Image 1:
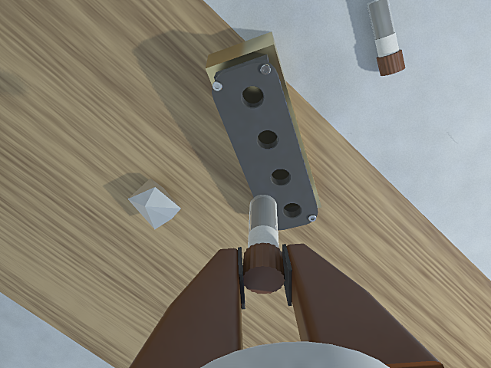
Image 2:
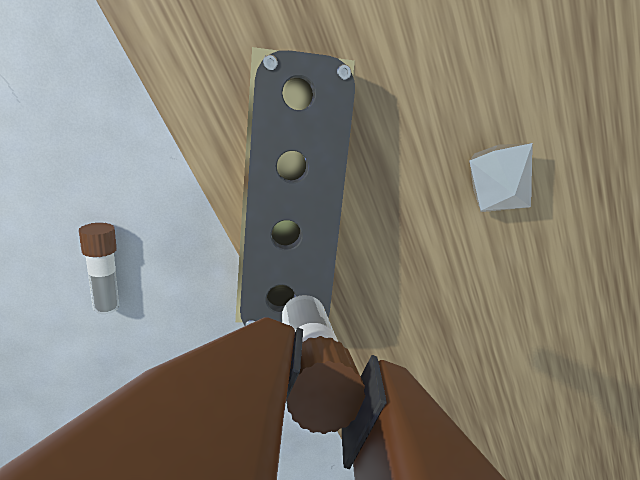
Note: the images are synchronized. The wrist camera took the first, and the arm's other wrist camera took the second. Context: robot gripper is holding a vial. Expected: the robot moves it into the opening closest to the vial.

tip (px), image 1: (263,204)
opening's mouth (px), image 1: (267,140)
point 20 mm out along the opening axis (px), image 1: (267,154)
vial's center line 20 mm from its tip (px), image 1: (263,234)
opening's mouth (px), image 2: (286,235)
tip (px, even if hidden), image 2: (303,314)
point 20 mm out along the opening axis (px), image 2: (289,247)
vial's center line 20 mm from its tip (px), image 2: (311,345)
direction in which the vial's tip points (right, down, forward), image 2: [-0.14, -0.21, 0.97]
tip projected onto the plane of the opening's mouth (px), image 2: (286,245)
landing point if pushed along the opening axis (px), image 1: (264,134)
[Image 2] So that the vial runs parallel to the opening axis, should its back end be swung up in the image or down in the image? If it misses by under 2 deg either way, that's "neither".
down
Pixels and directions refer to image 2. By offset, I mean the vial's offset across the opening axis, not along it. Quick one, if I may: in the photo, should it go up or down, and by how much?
Up, 4.5 mm
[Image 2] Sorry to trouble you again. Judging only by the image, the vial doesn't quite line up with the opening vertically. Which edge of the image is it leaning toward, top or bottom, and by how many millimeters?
Bottom, 4.5 mm
